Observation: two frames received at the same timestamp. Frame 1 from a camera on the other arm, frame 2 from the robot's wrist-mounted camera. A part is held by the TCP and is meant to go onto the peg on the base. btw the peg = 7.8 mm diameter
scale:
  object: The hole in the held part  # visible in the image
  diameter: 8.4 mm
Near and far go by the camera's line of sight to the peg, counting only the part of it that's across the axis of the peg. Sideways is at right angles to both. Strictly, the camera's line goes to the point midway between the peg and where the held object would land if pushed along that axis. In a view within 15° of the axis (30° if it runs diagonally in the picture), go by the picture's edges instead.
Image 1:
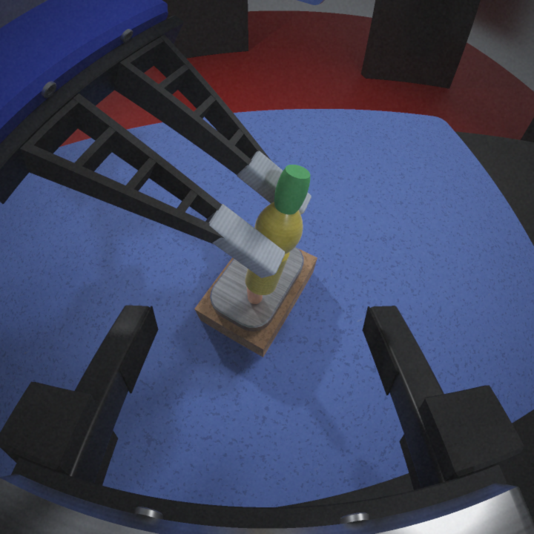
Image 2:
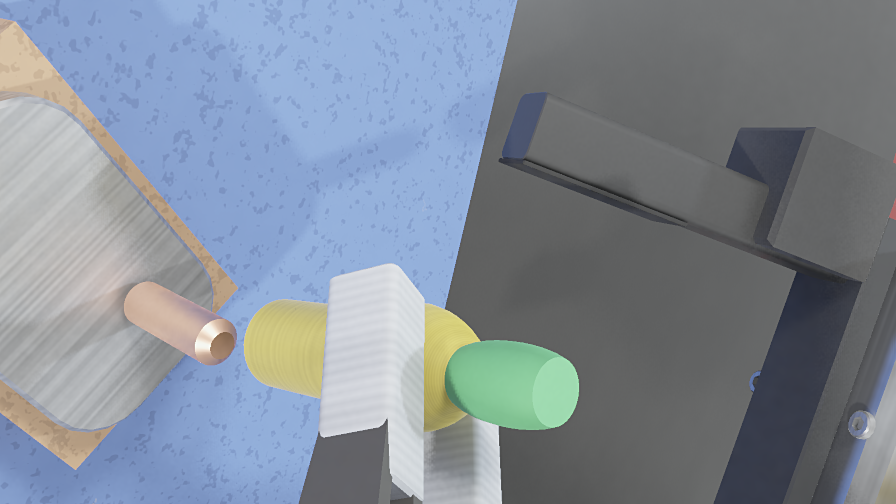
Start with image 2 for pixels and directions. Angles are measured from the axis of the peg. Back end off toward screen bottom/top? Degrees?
Toward screen top, 8.7°
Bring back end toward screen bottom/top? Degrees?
Toward screen bottom, 8.7°
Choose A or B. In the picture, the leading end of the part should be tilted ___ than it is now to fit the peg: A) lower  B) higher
B
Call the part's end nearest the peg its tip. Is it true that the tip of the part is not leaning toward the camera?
Yes
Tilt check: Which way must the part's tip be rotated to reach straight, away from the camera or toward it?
The tip must be rotated 12.1° toward the camera.
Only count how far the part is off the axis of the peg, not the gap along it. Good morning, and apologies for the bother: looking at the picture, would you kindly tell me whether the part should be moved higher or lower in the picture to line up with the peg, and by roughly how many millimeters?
Lower, by 4.6 mm
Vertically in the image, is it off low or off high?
High
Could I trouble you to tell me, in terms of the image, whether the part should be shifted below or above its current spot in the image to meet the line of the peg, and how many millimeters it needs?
Below, 4.6 mm
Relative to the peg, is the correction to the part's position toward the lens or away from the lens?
Toward the lens
